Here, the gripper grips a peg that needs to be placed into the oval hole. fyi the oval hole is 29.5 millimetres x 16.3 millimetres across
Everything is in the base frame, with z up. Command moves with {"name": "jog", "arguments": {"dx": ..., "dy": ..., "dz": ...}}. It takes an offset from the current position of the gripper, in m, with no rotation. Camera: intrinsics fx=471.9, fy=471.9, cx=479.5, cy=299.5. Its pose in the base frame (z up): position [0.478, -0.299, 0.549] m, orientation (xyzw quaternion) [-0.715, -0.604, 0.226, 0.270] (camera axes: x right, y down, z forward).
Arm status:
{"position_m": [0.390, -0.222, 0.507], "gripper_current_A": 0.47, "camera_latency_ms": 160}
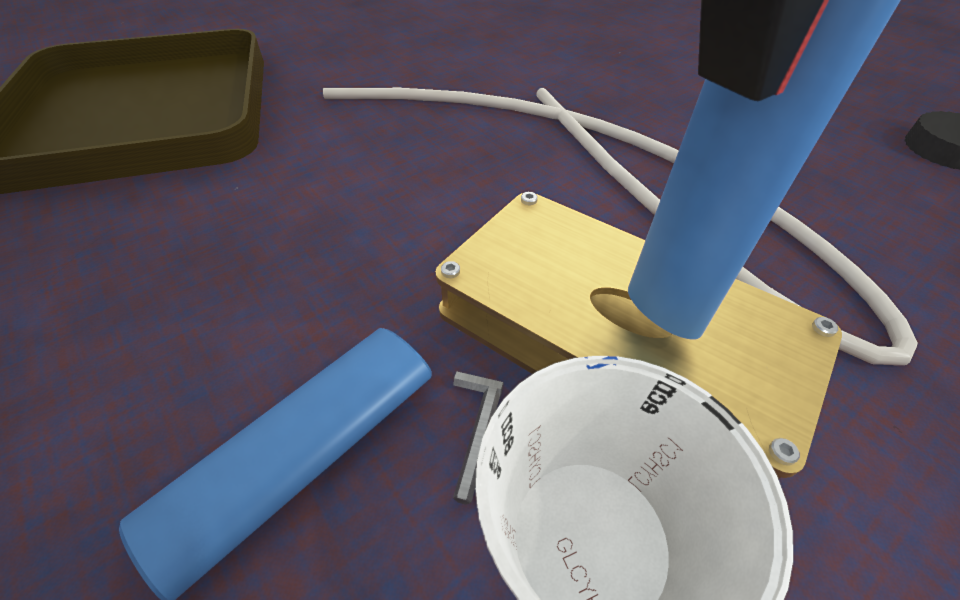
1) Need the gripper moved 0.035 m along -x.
{"name": "jog", "arguments": {"dx": -0.035, "dy": 0.000, "dz": 0.000}}
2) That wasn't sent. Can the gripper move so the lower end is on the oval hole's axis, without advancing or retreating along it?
{"name": "jog", "arguments": {"dx": -0.006, "dy": -0.007, "dz": 0.000}}
